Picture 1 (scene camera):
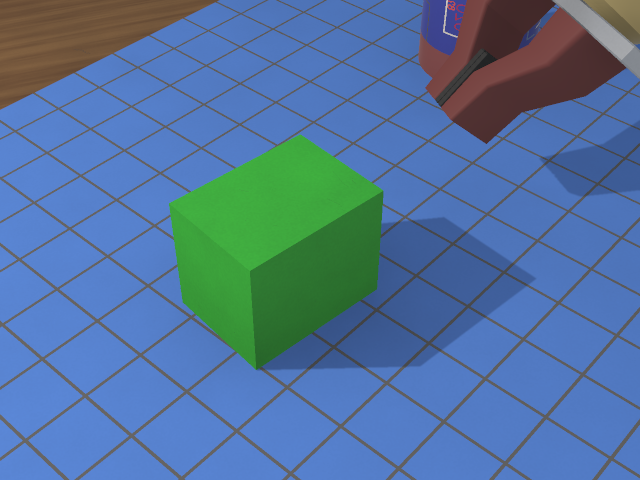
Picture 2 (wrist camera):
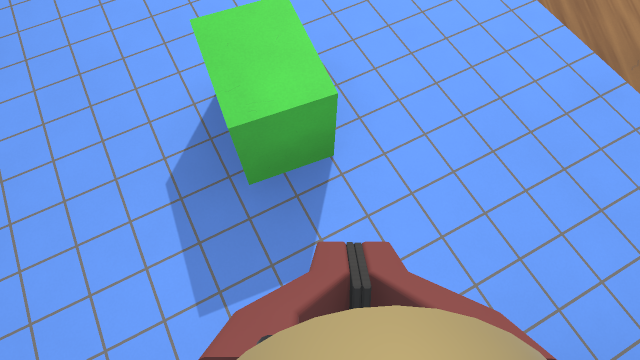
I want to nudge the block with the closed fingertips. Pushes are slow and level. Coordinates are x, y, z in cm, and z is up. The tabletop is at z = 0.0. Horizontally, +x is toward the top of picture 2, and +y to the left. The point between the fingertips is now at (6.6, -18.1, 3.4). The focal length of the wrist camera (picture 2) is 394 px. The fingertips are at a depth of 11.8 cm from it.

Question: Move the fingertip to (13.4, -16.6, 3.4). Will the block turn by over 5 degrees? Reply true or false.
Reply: true

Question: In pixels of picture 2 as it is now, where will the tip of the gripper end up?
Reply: (306, 90)

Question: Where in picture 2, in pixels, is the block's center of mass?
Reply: (267, 92)

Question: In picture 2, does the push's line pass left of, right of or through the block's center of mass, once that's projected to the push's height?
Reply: Right of it

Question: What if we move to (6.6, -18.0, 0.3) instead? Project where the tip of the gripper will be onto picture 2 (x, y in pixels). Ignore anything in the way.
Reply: (344, 293)

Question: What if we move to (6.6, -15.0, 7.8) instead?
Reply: (214, 227)

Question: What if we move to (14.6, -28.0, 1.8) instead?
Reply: (575, 94)

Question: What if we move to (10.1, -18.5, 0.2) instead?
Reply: (352, 204)
